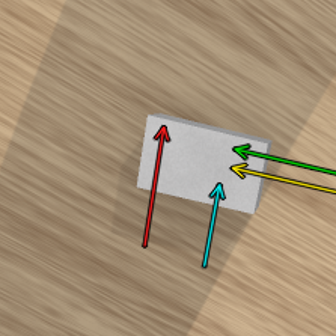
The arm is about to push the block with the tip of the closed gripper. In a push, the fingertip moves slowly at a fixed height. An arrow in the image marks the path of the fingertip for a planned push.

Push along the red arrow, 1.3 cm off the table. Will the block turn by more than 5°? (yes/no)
yes

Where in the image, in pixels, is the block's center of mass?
(206, 163)

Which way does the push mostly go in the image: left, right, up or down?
up
